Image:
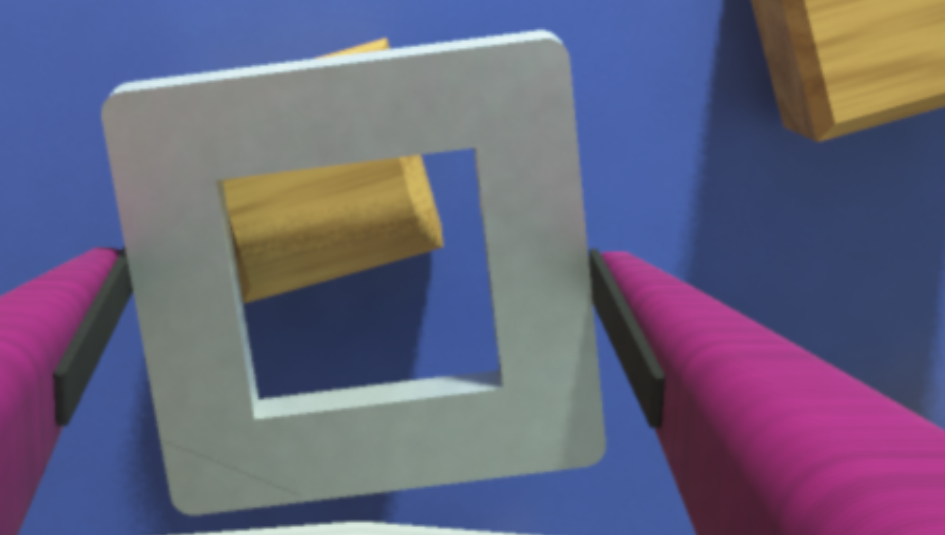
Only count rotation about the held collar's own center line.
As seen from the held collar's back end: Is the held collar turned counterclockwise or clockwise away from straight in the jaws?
counterclockwise

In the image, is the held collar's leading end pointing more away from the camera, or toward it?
away

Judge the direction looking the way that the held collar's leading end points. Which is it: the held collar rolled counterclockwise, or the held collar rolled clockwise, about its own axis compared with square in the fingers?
counterclockwise

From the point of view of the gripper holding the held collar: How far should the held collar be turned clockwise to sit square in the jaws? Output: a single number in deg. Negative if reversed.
8

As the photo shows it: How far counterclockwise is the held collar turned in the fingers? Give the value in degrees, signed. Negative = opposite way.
8
